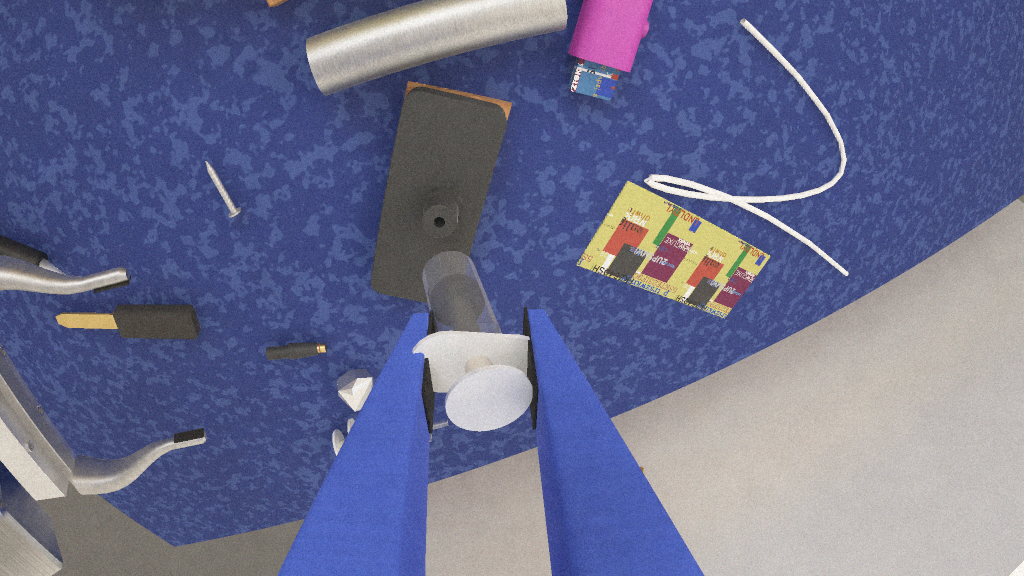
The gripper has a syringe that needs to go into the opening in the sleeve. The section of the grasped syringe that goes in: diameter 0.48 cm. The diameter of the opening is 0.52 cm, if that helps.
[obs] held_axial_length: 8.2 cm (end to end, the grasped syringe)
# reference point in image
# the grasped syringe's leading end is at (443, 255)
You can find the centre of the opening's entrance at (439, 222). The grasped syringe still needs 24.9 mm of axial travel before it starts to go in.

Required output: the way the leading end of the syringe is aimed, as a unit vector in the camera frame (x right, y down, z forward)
[-0.27, -0.54, 0.80]
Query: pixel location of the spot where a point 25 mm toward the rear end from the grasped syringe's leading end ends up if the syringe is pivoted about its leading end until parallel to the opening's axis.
(439, 289)
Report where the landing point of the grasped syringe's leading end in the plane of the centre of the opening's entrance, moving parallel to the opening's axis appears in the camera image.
(446, 228)
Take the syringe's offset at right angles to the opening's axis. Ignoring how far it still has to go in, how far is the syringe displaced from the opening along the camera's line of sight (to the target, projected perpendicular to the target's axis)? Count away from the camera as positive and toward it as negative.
+2.4 mm
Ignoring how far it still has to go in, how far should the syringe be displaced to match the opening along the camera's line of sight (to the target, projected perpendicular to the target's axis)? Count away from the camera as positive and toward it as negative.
-2.4 mm
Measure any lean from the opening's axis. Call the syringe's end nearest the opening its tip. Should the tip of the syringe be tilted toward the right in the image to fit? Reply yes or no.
yes
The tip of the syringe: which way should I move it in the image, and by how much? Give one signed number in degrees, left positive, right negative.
-12°
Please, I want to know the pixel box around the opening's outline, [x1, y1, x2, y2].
[433, 217, 445, 227]
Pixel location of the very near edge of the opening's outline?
(439, 217)
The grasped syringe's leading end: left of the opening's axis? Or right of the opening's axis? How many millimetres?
3.5 mm right
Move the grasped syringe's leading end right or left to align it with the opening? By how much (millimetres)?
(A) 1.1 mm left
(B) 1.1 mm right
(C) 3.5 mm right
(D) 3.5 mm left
D
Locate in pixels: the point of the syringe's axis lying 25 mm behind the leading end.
(453, 288)
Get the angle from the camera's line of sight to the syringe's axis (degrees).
31
